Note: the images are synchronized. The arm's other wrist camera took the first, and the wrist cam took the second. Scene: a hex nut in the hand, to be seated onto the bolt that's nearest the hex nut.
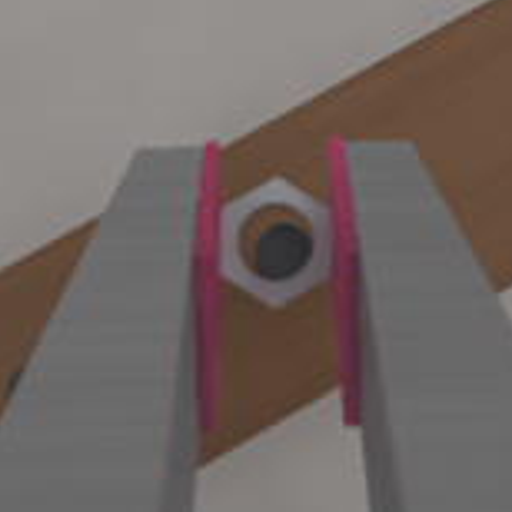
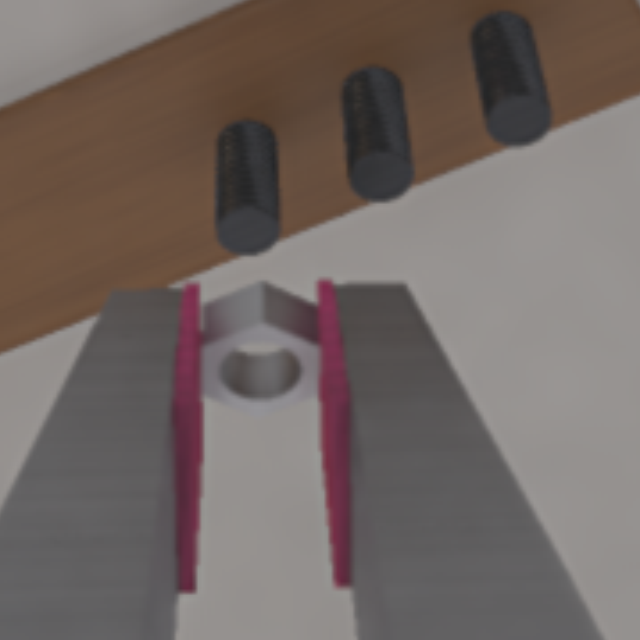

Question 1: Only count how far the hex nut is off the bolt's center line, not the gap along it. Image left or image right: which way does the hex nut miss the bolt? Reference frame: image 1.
Image left
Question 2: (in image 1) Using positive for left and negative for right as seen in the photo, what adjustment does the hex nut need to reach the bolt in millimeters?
-1 mm
